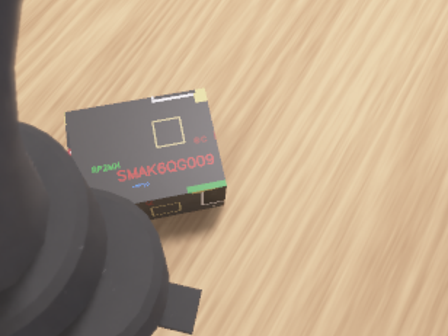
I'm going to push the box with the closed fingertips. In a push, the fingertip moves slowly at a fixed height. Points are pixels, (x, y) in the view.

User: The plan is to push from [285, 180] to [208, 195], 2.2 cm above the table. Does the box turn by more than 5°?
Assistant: Yes.
